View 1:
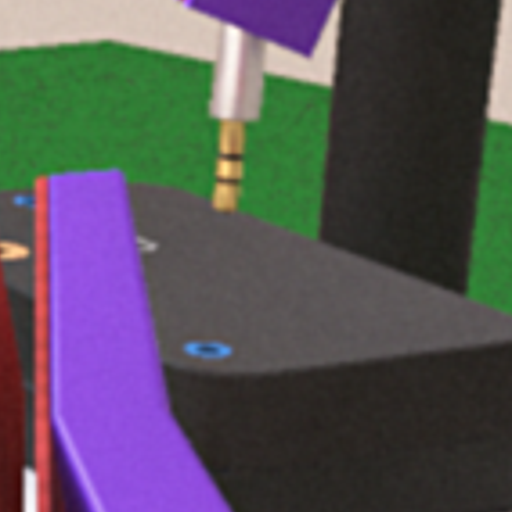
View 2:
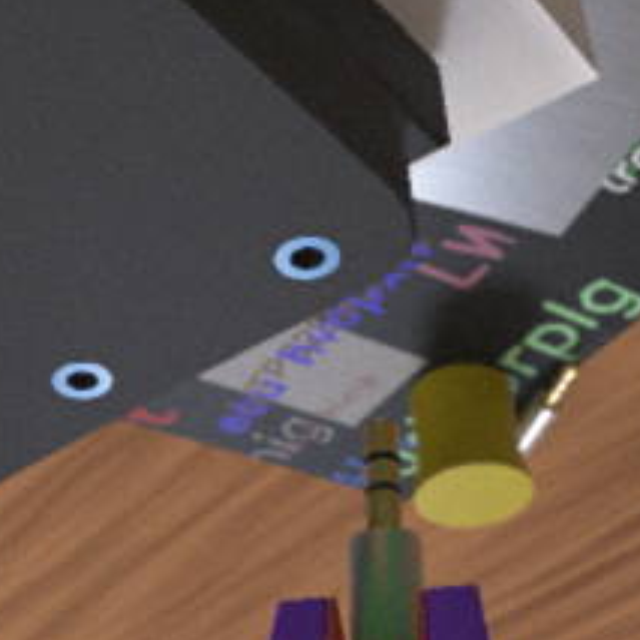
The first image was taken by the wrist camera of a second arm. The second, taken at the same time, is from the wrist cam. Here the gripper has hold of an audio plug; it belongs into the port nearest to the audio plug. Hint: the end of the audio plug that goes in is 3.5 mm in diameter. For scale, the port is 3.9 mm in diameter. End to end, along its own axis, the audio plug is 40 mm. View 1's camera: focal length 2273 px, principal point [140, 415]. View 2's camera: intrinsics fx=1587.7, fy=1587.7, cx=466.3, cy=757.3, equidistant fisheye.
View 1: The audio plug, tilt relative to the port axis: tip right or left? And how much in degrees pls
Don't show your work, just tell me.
1 degree left
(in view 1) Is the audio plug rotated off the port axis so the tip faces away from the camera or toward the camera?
Toward
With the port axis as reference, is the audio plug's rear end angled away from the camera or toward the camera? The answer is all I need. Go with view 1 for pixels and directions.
Away
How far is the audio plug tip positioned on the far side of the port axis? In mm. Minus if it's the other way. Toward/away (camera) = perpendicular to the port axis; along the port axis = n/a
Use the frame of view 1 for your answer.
-6
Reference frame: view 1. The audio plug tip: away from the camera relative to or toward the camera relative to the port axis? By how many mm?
6 mm toward
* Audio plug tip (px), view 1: [225, 211]
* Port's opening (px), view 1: [207, 349]
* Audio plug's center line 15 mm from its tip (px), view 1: [235, 109]
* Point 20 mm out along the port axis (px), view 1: [216, 222]
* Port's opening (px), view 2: [307, 258]
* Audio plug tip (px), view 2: [381, 425]
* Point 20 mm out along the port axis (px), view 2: [318, 409]
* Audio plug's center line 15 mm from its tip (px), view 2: [385, 555]
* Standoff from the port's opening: 23 mm
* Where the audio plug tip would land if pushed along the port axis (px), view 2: [363, 248]
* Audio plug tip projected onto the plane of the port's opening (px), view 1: [214, 361]
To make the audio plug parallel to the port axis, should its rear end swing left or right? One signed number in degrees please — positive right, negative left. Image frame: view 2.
3
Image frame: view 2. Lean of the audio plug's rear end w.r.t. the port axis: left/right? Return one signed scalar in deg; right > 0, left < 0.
-3
